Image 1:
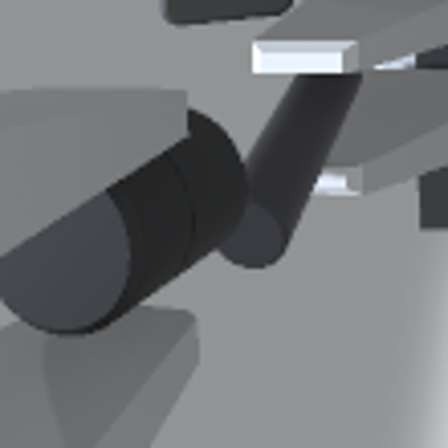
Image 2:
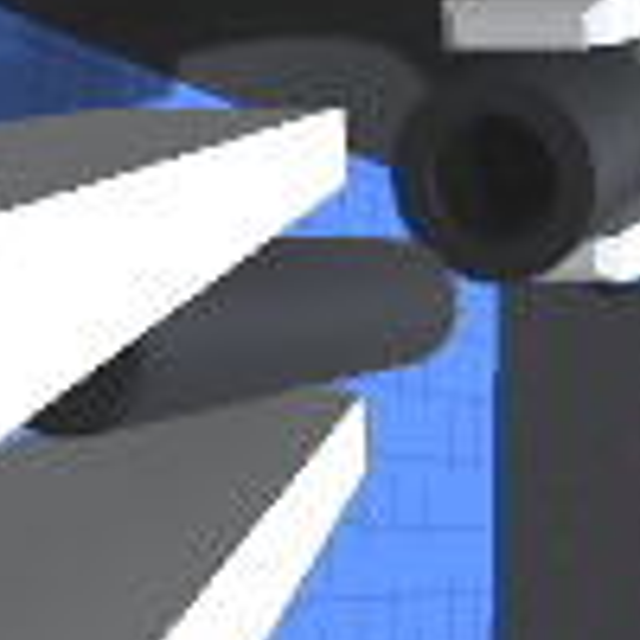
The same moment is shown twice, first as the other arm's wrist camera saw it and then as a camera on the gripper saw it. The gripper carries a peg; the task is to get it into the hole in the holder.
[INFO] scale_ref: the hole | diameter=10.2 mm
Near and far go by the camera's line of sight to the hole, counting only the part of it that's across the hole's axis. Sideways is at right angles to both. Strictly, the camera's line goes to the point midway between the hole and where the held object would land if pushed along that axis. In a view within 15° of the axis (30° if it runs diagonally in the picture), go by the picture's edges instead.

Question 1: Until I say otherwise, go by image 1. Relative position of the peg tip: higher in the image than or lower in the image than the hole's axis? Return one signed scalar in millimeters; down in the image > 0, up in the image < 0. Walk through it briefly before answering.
Tip at (246, 235), hole at (174, 182)
Gap along the axis ≈ 8.7 mm
Pushed straight in, it lands at (219, 255)
Its miss has a component of 85.7 px down in the image
Scale that way ≈ 9.15 px/mm
Offset = 85.7 / 9.15 = 9.4 mm
Final answer: 9.4

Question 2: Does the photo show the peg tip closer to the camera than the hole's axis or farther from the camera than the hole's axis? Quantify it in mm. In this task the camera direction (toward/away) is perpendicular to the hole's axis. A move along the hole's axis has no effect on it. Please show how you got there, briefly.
Image 1: tip at (246, 235), hole at (174, 182)
Image 2: tip at (399, 302), hole at (490, 179)
Let g be the gap along the axis, d the offset away from image 1's camera, and s the offset downward in image 1
s ≈ 9.4 mm
In image 1 it looks 4.8 mm out along the axis: 0.46 g - 0.88 d + 0.07 s = 4.8
In image 2 it looks 4.3 mm across the axis (down is positive): 0.89 d + 0.47 s = 4.3
Solving: g = 8.8 mm, d = -0.1 mm
Final answer: closer, 0.1 mm

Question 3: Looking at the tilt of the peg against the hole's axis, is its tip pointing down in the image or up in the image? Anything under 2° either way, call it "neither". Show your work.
Tip at (246, 235)
50 mm back along its center line: (327, 82)
If it were straight, that would be at (357, 154)
The difference has a component of 77.3 px up in the image
At about 6.4 px/mm, that's 77.3 / 6.4 = 12.1 mm
Its back end leans asin(12.1 / 50) = 14° that way, so its tip points down in the image
Final answer: down

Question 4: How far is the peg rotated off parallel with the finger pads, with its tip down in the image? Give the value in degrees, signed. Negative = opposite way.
14

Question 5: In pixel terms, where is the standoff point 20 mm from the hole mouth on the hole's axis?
(238, 149)

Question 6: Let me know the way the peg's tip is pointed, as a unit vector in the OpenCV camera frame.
[-0.31, 0.35, -0.88]

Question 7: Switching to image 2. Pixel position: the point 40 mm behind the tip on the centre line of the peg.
(186, 323)

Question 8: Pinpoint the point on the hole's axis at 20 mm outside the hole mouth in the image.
(399, 236)

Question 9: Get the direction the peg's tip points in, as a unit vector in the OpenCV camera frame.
[0.29, 0.11, 0.95]

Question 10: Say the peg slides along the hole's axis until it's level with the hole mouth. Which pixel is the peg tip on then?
(438, 274)
